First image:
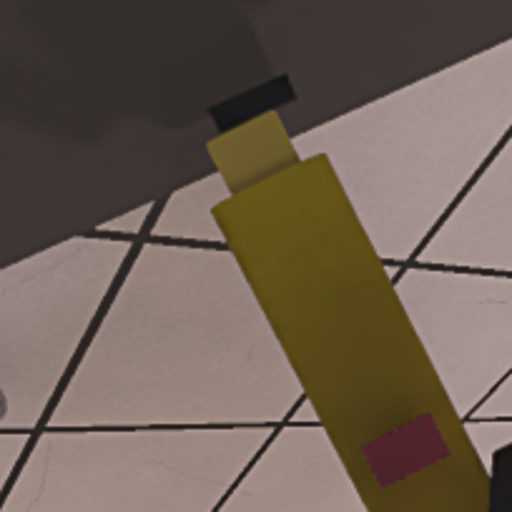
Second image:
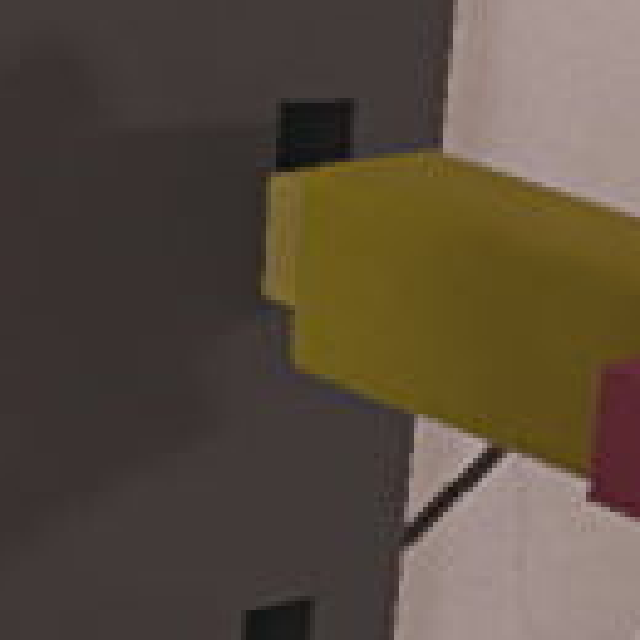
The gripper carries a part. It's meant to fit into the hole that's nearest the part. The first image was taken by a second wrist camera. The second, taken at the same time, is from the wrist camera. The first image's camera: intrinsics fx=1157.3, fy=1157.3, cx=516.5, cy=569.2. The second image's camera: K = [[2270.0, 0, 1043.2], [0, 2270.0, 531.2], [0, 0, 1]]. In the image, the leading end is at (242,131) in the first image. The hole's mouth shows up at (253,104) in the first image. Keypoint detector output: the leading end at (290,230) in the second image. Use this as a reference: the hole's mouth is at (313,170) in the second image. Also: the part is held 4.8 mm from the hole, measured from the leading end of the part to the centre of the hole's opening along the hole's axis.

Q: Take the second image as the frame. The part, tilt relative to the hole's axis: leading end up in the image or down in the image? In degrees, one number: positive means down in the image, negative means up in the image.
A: 8

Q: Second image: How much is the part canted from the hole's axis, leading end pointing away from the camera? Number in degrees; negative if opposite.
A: -10

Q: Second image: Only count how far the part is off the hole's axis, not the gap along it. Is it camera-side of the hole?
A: Yes.

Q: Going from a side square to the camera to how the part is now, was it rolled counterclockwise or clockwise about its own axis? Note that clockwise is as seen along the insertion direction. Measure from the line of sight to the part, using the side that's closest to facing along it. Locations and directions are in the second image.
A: Counterclockwise

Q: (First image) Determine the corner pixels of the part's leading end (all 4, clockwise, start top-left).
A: (204,143), (274,108), (279,120), (211,153)

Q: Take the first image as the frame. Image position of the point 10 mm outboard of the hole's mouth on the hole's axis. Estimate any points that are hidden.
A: (290,186)

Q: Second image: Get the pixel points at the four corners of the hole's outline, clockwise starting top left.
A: (282,105), (354,102), (343,233), (272,239)

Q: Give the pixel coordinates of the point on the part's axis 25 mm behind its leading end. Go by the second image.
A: (611,344)

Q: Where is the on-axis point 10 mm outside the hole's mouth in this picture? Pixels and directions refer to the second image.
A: (403,221)

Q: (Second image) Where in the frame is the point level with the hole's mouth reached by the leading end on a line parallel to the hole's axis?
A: (248,205)

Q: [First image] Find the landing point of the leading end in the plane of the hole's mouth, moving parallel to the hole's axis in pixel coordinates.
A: (223,90)
